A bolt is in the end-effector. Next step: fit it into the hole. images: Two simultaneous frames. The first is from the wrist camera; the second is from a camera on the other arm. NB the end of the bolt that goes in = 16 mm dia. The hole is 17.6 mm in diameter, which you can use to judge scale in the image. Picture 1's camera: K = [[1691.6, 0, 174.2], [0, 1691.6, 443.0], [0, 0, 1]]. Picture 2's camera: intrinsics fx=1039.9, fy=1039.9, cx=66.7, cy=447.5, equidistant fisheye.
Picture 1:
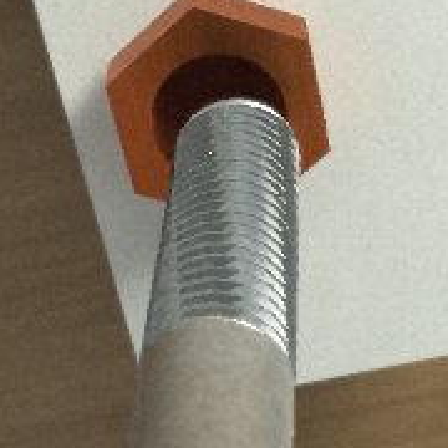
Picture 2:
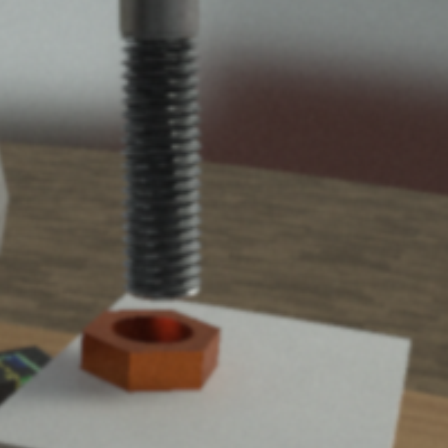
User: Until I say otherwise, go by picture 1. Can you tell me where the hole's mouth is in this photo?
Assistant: (219, 119)
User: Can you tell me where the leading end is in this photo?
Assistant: (237, 154)
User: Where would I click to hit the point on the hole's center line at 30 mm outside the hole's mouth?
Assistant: (222, 220)
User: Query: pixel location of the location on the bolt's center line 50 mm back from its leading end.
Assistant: (217, 369)
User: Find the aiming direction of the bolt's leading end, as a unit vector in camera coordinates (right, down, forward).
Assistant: [0.07, -0.57, 0.82]
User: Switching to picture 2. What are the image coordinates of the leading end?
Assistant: (162, 290)
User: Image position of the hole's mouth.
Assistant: (152, 329)
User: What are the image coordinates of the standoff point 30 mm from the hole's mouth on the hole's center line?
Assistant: (161, 190)
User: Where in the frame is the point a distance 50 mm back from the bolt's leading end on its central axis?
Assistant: (159, 46)
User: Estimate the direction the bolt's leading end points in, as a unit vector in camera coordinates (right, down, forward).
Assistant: [0.03, 0.90, 0.43]
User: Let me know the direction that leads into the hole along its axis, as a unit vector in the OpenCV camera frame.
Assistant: [-0.03, 0.90, 0.44]
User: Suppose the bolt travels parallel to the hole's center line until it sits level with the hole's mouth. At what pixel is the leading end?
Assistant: (159, 332)
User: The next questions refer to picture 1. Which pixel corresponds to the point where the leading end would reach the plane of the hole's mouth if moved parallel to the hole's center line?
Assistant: (235, 125)
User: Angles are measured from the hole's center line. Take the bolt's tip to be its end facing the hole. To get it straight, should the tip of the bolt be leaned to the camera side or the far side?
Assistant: Lean it 2° to the far side.
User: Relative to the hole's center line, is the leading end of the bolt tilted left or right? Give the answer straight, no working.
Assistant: Right
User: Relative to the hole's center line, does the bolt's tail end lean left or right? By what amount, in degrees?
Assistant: Left, 4°
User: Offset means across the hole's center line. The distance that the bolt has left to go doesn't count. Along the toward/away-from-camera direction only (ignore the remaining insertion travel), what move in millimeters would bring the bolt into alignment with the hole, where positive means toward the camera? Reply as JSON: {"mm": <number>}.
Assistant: {"mm": 1.0}
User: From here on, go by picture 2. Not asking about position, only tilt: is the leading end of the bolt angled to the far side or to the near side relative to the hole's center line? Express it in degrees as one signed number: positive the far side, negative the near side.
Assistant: 0
